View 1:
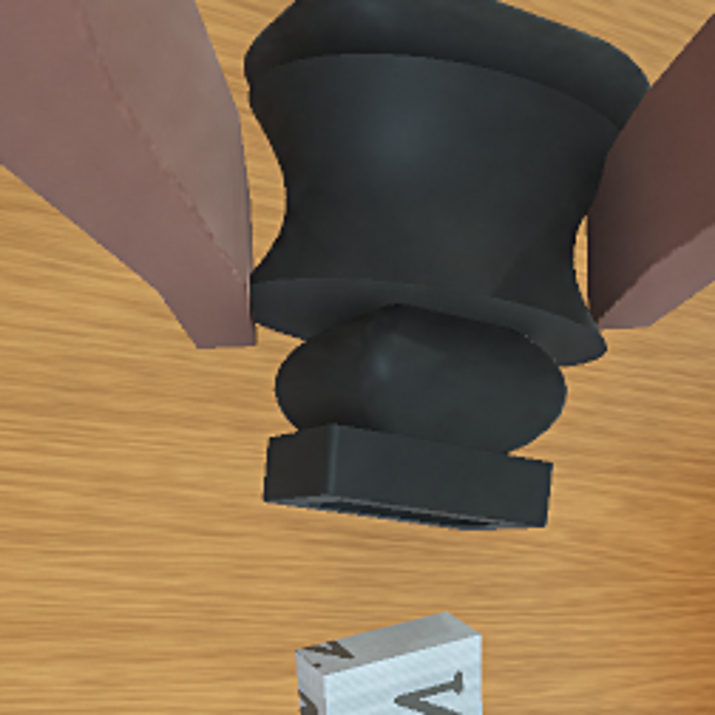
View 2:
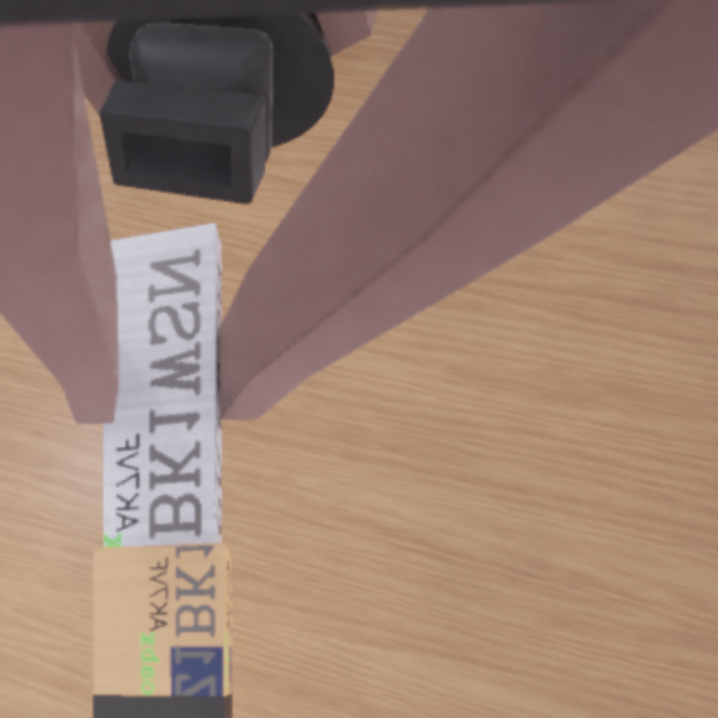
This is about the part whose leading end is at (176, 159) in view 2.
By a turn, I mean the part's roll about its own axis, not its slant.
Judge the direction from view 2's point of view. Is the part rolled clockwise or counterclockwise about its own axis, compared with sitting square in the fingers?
clockwise
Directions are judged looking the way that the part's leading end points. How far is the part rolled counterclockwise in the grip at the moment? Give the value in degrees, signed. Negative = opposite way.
27
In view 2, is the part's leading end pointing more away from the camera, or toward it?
toward
